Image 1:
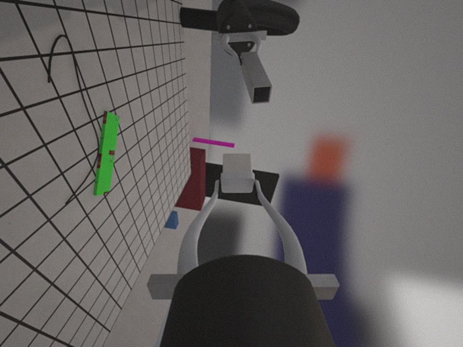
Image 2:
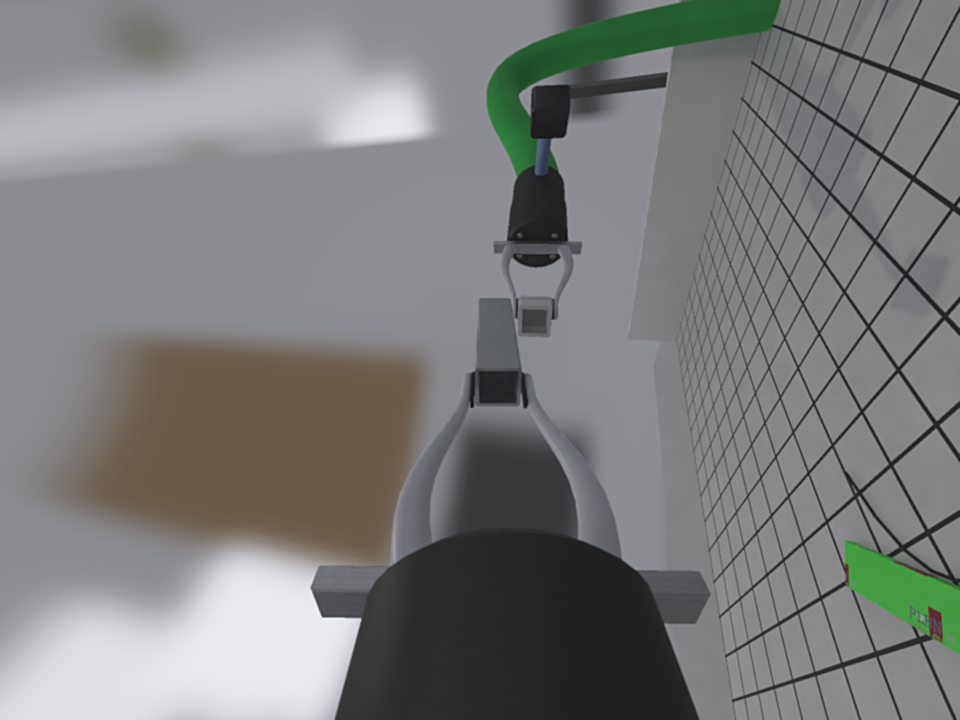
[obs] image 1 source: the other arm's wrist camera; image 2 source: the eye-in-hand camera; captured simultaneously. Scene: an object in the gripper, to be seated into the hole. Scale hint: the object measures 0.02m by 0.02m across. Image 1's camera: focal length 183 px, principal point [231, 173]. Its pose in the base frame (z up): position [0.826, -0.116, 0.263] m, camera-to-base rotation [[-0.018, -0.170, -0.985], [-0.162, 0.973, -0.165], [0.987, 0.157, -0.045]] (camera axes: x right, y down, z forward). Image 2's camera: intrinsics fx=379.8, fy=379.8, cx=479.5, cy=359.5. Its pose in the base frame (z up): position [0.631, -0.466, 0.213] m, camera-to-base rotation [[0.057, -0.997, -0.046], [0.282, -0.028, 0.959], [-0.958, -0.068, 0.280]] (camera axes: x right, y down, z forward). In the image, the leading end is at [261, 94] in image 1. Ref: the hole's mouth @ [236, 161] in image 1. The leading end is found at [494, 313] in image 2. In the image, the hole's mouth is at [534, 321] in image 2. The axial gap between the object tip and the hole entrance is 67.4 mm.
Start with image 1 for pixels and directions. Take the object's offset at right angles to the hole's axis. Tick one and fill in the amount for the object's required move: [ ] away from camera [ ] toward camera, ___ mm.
Away from camera, 22 mm
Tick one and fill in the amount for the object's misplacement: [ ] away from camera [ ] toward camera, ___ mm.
Toward camera, 22 mm
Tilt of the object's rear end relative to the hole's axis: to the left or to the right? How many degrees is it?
7.2 degrees left
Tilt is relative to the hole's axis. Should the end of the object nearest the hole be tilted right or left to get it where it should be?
left
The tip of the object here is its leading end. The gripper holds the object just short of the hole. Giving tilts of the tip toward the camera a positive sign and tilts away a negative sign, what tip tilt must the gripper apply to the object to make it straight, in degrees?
-5.2°
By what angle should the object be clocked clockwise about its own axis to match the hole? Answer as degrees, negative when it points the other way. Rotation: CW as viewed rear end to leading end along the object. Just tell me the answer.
-0.7
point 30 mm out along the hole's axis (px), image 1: [236, 138]
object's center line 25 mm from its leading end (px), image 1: [256, 82]
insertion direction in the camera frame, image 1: [0.00, 0.86, -0.51]
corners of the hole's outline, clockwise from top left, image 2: [522, 309], [548, 309], [546, 334], [521, 333]
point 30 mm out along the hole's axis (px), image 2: [534, 333]
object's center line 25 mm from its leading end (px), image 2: [495, 330]
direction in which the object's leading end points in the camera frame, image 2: [0.02, -0.49, 0.87]
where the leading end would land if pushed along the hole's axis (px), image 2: [502, 289]
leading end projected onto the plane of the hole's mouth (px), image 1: [268, 144]
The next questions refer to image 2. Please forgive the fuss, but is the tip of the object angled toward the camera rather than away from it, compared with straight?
Yes
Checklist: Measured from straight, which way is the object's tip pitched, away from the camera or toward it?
The tip is pitched 5.5° toward the camera.
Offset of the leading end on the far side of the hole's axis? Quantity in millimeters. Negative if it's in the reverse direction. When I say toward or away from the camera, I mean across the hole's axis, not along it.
-23
